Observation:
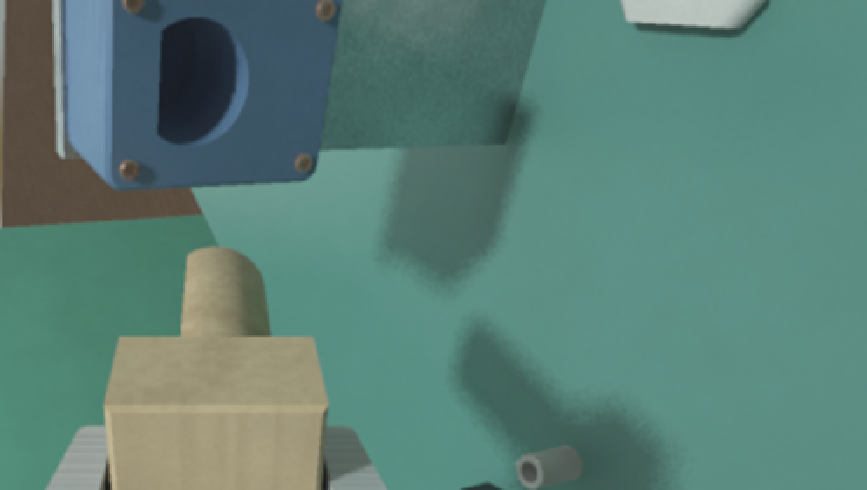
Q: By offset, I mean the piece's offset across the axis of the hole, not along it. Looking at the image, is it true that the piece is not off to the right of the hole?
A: No
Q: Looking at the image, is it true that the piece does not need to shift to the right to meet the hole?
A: Yes
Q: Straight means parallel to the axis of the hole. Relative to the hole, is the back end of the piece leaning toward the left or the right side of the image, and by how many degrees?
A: Toward the left side, 24 degrees
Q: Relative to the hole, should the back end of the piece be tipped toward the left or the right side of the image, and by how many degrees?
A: Toward the right side, 24 degrees
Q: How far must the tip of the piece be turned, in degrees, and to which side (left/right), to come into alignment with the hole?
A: 24 degrees, left
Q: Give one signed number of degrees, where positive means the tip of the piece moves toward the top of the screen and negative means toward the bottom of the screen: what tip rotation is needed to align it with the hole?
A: 2
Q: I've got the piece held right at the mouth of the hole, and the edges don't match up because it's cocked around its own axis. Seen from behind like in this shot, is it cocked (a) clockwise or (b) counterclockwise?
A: b
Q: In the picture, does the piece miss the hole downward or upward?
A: It misses downward in the picture.
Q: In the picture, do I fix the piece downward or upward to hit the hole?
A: Fix it upward in the picture.
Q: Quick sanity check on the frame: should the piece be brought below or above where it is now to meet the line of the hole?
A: Above
